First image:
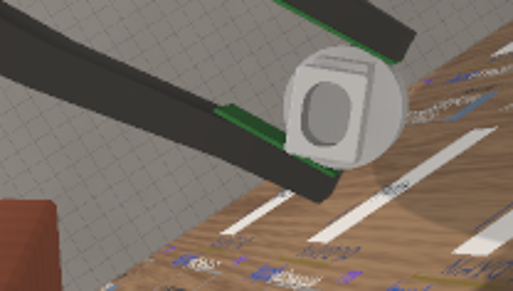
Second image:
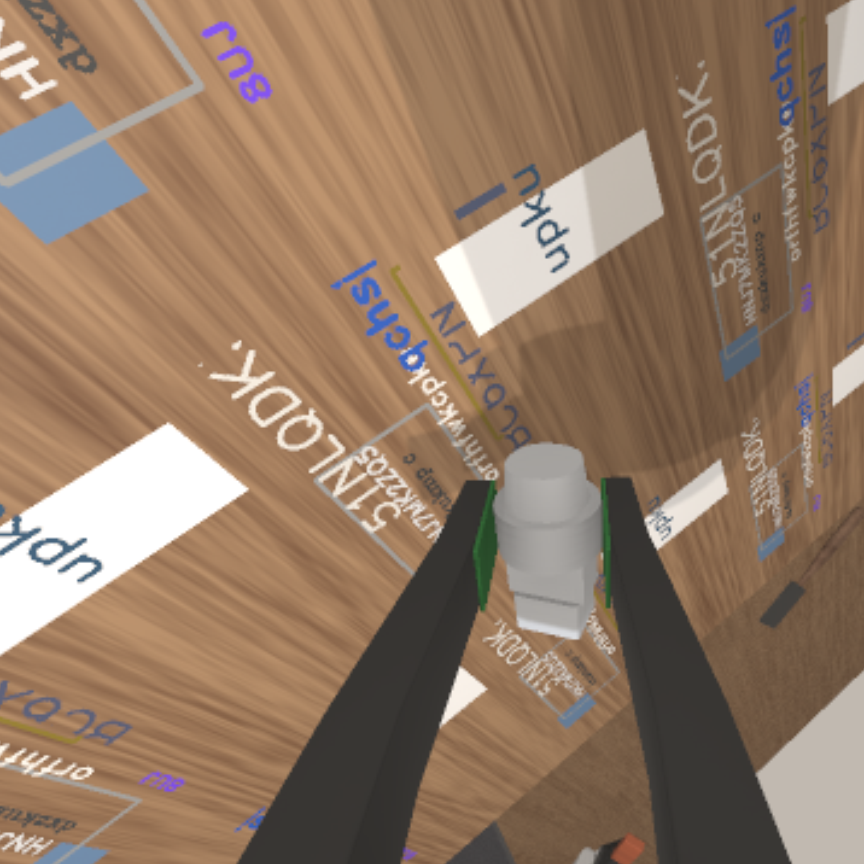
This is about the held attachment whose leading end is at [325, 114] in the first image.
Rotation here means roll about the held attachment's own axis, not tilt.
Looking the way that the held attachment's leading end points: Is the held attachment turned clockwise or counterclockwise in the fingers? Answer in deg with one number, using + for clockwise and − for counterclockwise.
19
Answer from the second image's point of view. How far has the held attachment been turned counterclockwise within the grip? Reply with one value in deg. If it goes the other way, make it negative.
-19
